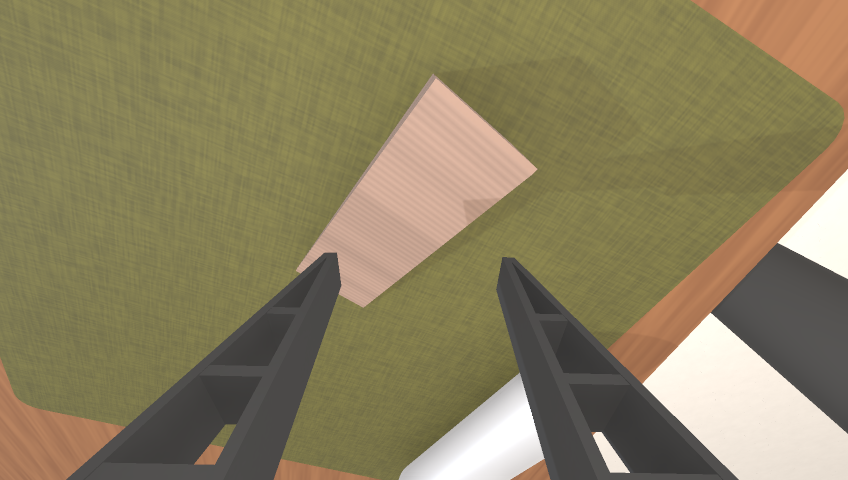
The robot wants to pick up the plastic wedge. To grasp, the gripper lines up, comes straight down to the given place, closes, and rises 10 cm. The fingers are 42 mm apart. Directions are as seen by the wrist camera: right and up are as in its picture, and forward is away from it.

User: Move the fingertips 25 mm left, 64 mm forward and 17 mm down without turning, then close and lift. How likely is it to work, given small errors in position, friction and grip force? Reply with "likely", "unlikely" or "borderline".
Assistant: unlikely

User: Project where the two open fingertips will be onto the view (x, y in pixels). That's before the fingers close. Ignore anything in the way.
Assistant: [324, 291] and [413, 293]

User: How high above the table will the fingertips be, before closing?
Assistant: 6 mm

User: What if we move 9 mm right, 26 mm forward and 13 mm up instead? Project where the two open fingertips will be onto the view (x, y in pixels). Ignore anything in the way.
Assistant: [385, 225] and [505, 229]

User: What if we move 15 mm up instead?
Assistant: [339, 210] and [499, 215]

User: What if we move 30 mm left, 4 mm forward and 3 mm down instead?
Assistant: [235, 278] and [387, 282]

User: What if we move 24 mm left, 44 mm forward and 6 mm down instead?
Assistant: [310, 274] and [414, 277]

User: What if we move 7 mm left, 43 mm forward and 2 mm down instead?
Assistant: [351, 263] and [456, 266]

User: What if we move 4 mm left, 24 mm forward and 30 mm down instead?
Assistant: [348, 351] and [471, 354]

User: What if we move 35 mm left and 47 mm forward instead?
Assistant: [287, 258] and [388, 261]
